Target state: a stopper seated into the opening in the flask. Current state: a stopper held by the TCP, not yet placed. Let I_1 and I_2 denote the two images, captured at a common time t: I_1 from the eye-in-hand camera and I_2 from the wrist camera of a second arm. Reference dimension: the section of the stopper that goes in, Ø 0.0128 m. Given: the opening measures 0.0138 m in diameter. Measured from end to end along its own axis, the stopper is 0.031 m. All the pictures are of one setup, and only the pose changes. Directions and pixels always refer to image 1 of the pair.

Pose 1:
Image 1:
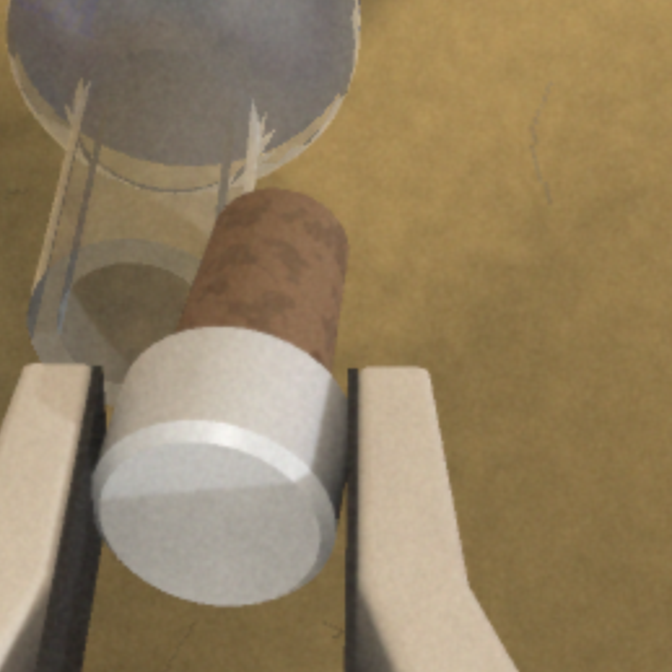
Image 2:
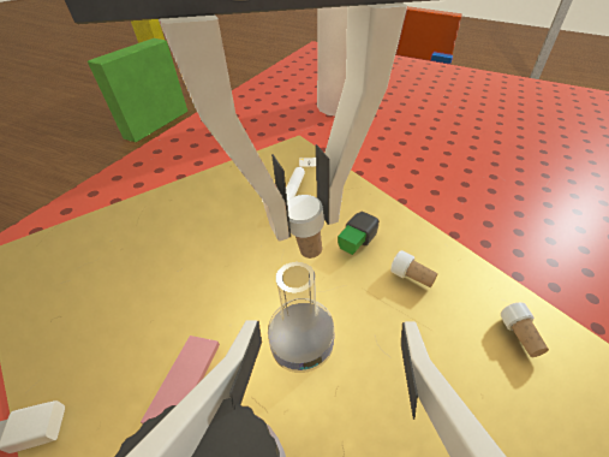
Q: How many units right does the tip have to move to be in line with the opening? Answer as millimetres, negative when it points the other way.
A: -11.8
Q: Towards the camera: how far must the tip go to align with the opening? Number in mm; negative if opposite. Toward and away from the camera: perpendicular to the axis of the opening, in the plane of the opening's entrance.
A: -12.6
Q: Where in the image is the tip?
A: (280, 243)
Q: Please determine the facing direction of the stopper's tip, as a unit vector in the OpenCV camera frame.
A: [0.14, -0.46, 0.88]
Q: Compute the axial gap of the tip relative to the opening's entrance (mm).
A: 2.7

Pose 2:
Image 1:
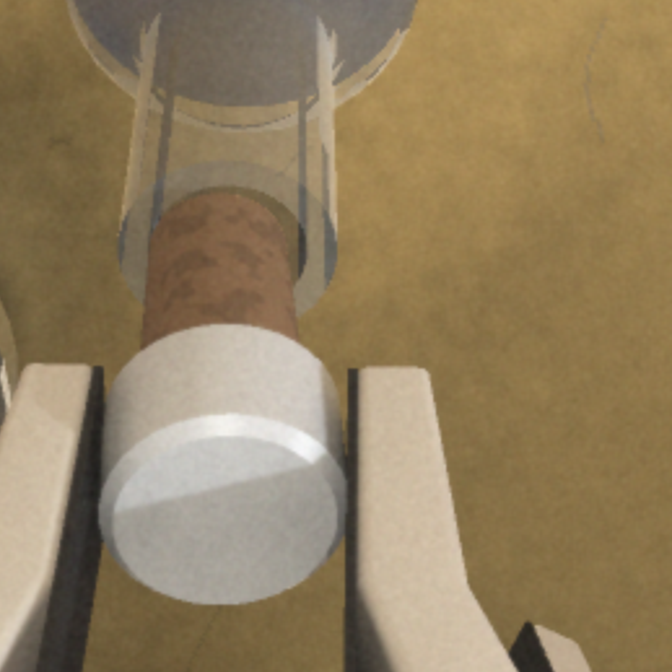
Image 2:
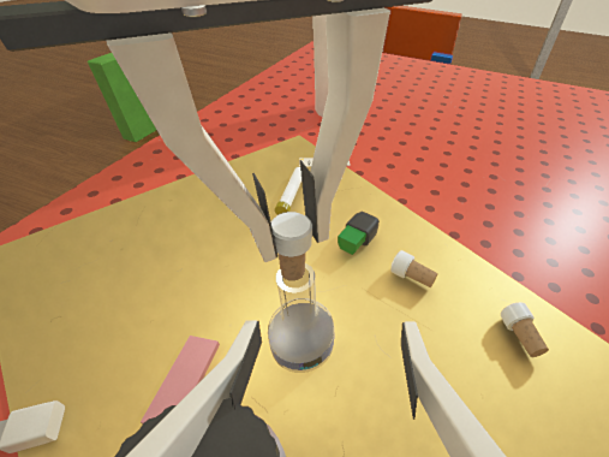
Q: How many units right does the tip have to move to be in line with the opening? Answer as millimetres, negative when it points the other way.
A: 0.9
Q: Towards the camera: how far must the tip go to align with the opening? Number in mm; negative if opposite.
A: -1.8
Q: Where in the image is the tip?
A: (217, 249)
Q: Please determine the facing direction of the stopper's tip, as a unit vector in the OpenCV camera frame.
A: [-0.07, -0.43, 0.90]
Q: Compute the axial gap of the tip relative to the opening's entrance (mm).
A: 2.2

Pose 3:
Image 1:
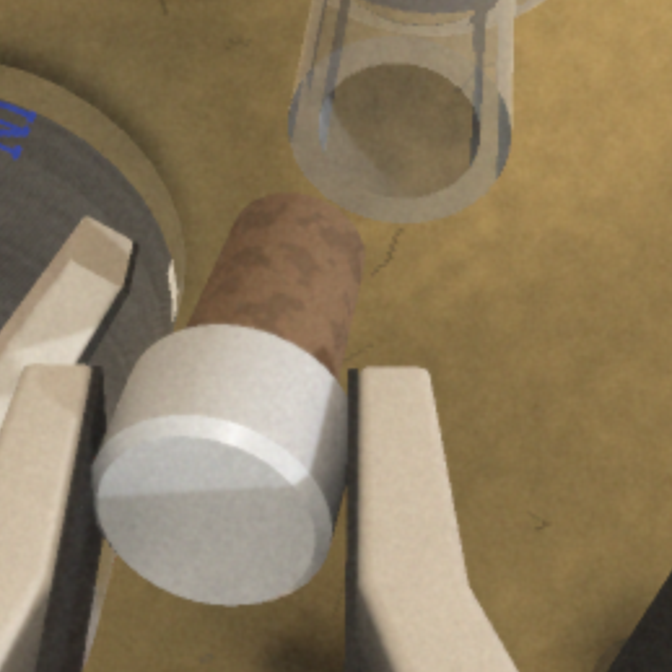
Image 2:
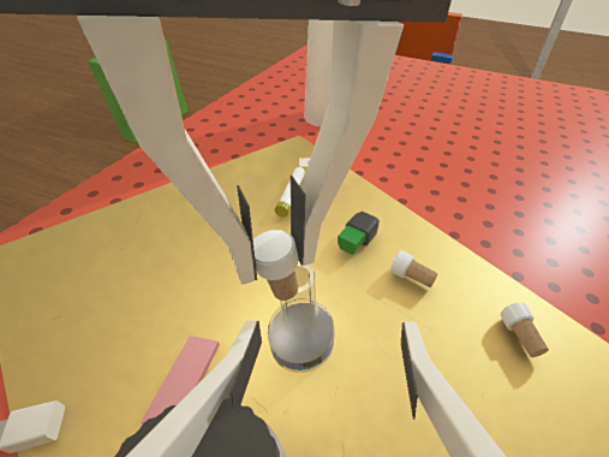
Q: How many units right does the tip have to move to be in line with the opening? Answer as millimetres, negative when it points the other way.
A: 7.1
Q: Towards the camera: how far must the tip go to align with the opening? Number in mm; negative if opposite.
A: 9.7
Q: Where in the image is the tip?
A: (297, 249)
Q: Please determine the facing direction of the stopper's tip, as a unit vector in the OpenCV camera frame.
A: [0.19, -0.44, 0.88]
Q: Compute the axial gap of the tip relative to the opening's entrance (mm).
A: 5.4

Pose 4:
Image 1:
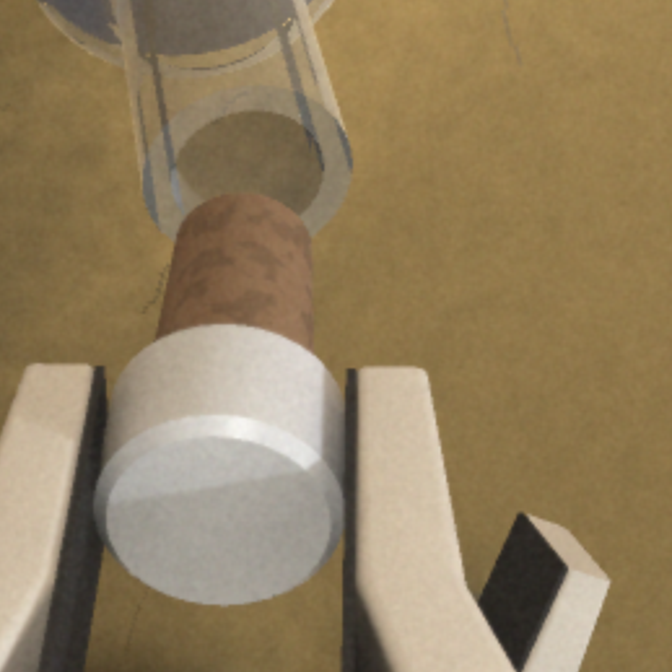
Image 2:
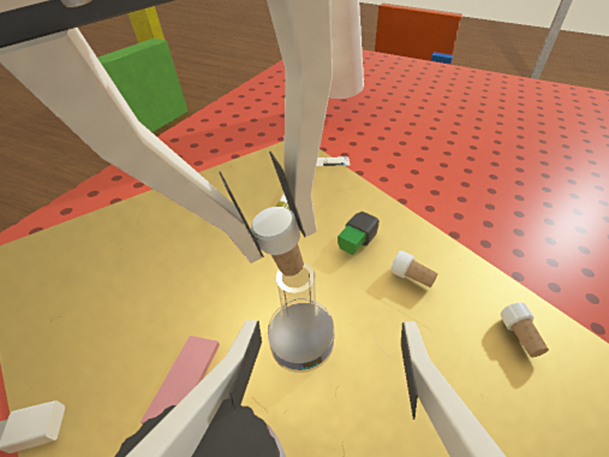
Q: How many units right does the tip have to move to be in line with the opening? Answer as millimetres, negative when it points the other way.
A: 1.8
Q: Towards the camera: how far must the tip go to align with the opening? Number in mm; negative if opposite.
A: 0.3
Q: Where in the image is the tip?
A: (243, 249)
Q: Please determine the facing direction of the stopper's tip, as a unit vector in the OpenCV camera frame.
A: [0.02, -0.44, 0.90]
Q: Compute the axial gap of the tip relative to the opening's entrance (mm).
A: 9.9
